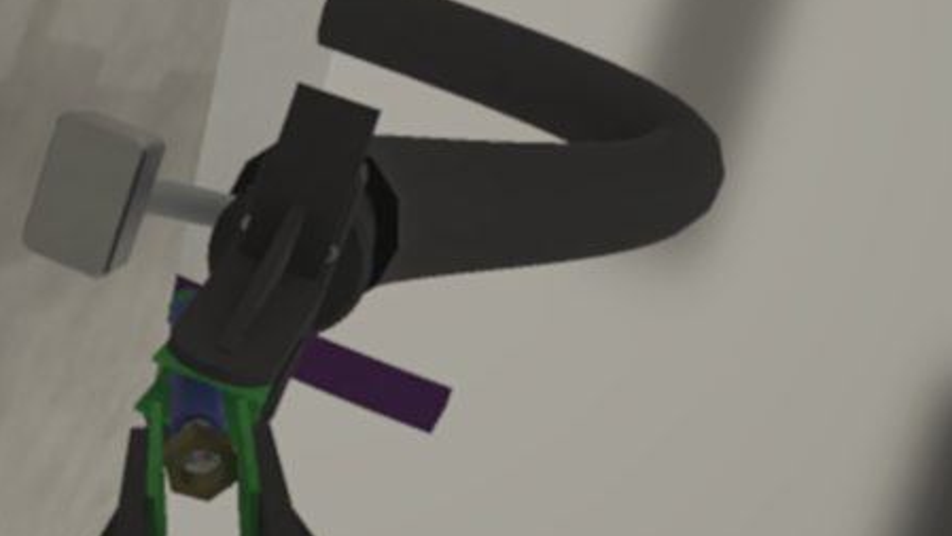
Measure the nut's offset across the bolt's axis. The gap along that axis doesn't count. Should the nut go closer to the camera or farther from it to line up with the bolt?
Farther

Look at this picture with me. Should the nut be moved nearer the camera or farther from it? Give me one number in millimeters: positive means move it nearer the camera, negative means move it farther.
-6 mm
